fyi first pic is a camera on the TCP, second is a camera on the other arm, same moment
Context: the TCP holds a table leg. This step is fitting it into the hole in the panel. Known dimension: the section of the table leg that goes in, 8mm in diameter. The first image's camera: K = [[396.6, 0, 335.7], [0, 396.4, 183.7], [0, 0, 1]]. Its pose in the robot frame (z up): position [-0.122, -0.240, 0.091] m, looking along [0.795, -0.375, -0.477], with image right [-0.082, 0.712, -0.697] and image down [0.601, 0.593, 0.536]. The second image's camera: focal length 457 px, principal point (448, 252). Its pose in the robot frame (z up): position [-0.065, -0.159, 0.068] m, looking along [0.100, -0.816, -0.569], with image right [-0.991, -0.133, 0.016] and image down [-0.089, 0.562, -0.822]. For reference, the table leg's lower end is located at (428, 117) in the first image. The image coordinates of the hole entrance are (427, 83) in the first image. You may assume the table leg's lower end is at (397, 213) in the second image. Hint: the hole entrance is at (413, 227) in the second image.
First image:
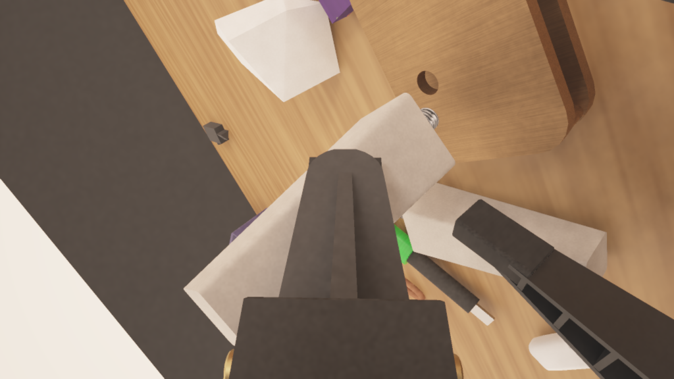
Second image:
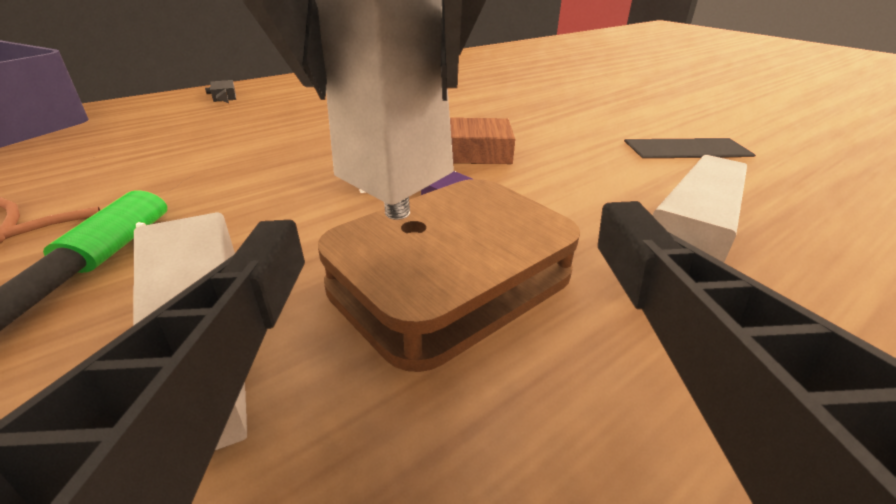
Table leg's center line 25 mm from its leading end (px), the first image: (384, 159)
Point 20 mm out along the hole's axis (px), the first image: (390, 108)
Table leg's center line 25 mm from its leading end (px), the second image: (391, 138)
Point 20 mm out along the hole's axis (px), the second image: (412, 173)
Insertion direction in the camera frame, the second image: [-0.02, 0.82, 0.57]
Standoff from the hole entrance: 10.5 mm
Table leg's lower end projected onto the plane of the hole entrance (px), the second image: (399, 241)
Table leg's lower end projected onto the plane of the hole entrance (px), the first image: (446, 103)
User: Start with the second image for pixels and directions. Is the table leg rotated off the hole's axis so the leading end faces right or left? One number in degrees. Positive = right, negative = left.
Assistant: 1
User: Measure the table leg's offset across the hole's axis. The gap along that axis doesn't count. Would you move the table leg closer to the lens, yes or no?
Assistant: No
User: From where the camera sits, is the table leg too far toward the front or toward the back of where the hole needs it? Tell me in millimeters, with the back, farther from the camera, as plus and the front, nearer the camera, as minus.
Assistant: -8.3 mm
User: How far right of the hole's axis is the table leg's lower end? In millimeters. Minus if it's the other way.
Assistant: -5.0
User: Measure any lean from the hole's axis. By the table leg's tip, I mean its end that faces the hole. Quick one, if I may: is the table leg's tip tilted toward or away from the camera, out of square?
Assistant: Away
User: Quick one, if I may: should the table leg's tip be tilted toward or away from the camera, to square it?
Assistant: Toward
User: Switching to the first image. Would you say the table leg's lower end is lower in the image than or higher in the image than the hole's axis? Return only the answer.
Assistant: Lower
